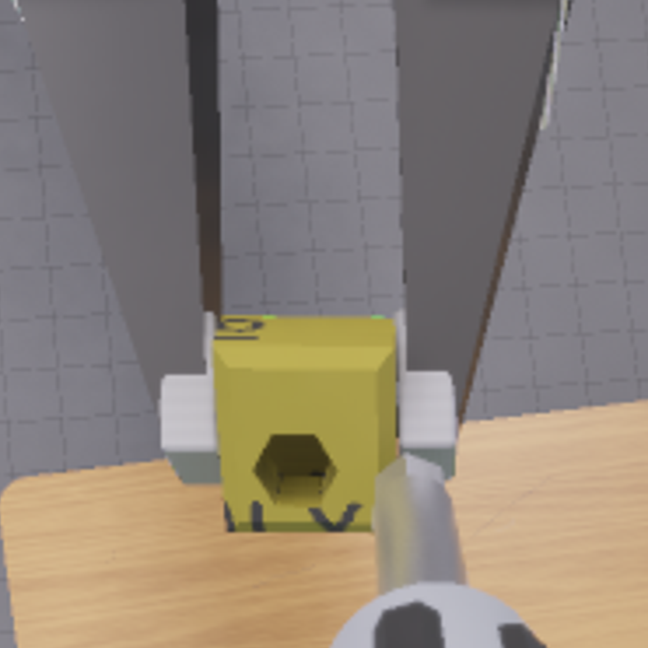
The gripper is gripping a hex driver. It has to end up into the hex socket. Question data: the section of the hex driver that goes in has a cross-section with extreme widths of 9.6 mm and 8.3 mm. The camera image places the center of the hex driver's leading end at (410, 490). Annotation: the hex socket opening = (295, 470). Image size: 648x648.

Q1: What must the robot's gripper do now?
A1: Tilt the hex driver's back end 3 degrees away from the camera, pivoting on its tip. Roll it 21 degrees counterclockwise, as seen from its back end. Move the hex driver 14 mm left. Then push it straight in.
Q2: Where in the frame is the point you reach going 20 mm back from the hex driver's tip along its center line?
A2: (417, 542)
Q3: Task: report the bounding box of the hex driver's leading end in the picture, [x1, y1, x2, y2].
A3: [380, 458, 441, 521]
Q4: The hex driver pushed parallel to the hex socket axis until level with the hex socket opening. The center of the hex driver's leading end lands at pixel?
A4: (410, 489)
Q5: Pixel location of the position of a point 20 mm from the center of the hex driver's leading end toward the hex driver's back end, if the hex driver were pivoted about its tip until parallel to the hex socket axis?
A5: (410, 551)
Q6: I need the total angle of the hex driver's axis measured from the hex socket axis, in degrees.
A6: 4 degrees
